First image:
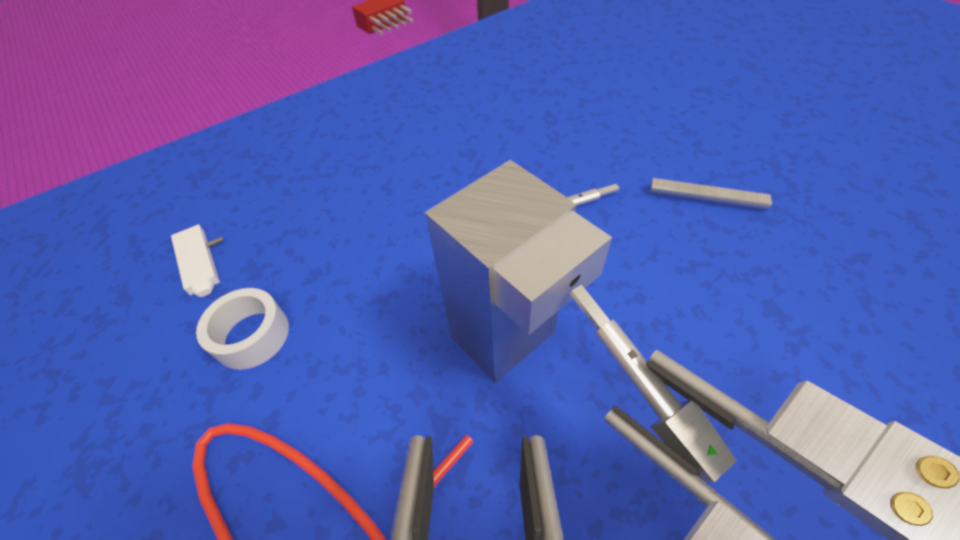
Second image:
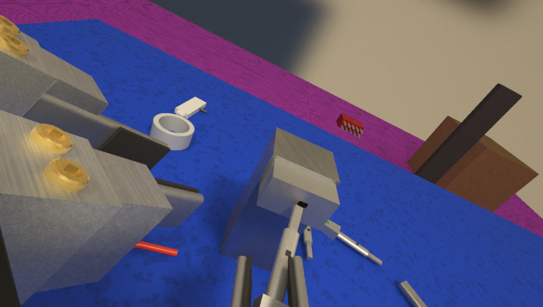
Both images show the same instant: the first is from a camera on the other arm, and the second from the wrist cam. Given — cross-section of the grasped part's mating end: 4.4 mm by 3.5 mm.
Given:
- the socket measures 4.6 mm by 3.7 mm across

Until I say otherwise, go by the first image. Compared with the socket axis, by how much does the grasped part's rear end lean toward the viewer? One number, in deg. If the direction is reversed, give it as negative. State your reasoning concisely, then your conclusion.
If it were straight, the grasped part would be seen about 72° from end-on
It's seen about 82° from end-on
Its rear end leans 82 - 72 = 10° away from the viewer, so its leading end points toward the viewer
Final answer: -10
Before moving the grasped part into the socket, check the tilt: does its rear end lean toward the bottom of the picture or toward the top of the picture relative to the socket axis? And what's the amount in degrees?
14° down
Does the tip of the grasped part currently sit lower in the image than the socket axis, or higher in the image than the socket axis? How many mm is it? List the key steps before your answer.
Leading end at (575, 289), socket at (574, 280)
Gap along the axis ≈ 1.8 mm
Pushed straight in, it lands at (570, 285)
Its miss has a component of 6.4 px toward the bottom of the picture
Scale that way ≈ 3.4 px/mm
Offset = 6.4 / 3.4 = 1.9 mm
Final answer: 1.9 mm lower
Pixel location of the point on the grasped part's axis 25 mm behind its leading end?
(631, 360)
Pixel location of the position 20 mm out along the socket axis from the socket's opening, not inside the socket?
(630, 323)
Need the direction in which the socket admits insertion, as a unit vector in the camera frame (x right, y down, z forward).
[-0.65, -0.58, 0.49]
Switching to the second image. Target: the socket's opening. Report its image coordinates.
(302, 204)
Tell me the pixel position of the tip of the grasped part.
(298, 207)
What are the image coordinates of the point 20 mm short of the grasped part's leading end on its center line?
(287, 247)
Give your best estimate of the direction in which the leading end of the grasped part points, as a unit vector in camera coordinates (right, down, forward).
[0.28, -0.64, 0.72]
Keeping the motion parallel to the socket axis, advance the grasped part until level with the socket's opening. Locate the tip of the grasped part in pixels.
(298, 204)
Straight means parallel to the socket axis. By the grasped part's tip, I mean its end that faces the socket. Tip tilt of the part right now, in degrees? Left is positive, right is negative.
-13°
